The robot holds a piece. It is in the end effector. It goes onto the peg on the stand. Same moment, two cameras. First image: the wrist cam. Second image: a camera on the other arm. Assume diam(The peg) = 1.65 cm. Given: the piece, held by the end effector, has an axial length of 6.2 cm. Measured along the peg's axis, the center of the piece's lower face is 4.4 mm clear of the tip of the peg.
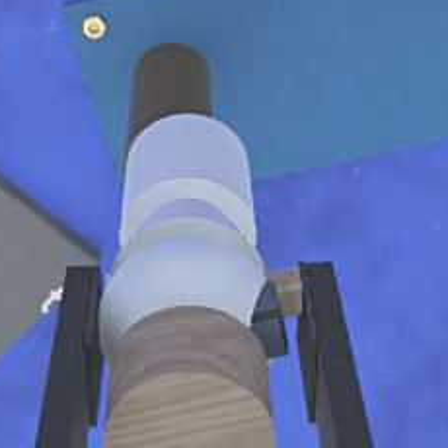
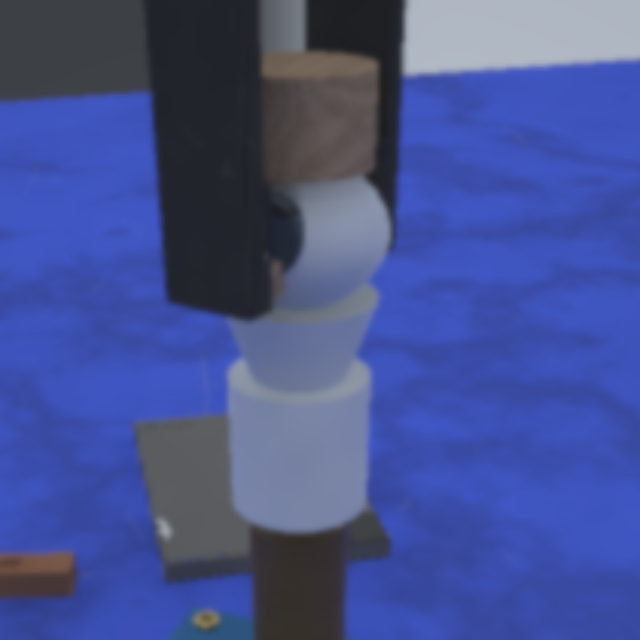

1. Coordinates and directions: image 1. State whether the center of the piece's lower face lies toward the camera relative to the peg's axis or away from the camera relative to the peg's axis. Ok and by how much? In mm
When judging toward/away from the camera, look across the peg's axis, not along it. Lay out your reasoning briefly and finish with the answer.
Image 1: leading end at (187, 167), peg at (169, 165)
Image 2: leading end at (299, 499), peg at (298, 510)
Let g be the gap along the axis, d the offset away from image 1's camera, and s the offset to the right in image 1
s ≈ 3.3 mm
In image 1 it looks 0.1 mm out along the axis: 0.51 g + 0.86 d - 0.01 s = 0.1
In image 2 it looks 1.8 mm out along the axis: 0.87 g + 0.28 d - 0.4 s = 1.8
Solving: g = 4.4 mm, d = -2.4 mm
Final answer: toward, 2.4 mm

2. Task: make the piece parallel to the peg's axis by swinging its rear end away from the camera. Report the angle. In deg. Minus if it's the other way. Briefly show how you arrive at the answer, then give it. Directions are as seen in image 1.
If it were straight, the piece would be seen about 31° from end-on
It's seen about 31° from end-on
Its rear end leans 31 - 31 = 0°
Final answer: 0

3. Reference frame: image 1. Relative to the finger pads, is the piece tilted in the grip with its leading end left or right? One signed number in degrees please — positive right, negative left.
0

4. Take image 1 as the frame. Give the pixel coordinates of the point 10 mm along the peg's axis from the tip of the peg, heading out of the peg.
(168, 196)

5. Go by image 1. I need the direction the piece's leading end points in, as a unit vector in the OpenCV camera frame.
[0.00, -0.34, 0.94]

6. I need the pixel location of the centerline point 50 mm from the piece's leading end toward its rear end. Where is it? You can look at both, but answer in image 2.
(298, 166)

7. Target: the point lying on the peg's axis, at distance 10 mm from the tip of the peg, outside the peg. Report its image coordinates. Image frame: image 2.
(298, 455)

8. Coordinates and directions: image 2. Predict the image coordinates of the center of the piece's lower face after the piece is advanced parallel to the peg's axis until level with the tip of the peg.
(299, 523)

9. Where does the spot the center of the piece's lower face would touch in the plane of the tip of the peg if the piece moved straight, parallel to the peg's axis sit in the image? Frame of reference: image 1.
(187, 154)

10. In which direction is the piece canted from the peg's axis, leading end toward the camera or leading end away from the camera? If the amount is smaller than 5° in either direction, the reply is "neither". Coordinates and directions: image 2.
neither
